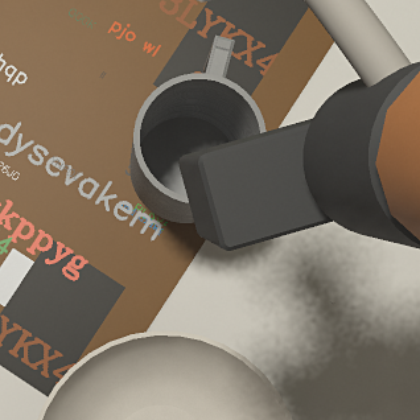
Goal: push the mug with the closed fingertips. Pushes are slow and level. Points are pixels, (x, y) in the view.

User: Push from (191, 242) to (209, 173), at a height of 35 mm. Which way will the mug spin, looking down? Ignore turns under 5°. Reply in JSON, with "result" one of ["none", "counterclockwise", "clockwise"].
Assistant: {"result": "counterclockwise"}

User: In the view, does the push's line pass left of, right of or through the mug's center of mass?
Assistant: Right of it

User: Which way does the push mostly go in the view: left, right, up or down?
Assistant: up
